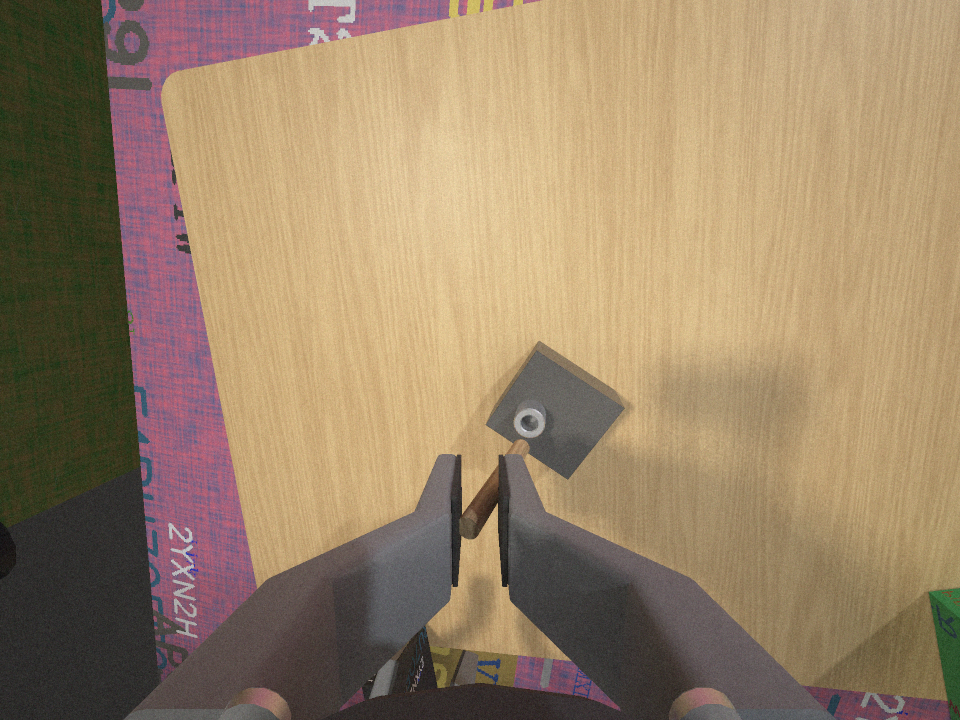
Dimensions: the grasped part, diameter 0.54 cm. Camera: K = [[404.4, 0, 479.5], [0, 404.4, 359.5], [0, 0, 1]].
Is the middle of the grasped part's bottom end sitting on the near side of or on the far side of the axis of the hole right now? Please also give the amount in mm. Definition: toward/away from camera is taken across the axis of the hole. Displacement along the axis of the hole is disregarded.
3 mm to the far side

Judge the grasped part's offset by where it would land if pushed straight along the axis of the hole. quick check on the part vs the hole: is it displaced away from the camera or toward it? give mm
away from the camera, 3 mm

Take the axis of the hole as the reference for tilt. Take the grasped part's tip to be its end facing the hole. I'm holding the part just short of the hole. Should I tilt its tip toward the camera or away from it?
Away from the camera.

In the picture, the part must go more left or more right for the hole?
More right

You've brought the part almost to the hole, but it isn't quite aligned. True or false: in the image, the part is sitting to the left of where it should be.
True
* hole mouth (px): [529, 423]
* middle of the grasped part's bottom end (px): [521, 447]
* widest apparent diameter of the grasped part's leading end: 17 px
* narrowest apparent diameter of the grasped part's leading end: 15 px
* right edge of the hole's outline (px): [537, 425]
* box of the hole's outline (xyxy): [520, 415, 537, 431]
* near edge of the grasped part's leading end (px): [522, 439]
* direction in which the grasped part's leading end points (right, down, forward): [0.36, -0.21, 0.91]
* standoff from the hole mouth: 14 mm
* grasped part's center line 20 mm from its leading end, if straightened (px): [515, 477]
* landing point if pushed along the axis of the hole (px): [524, 430]
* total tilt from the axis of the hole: 11°
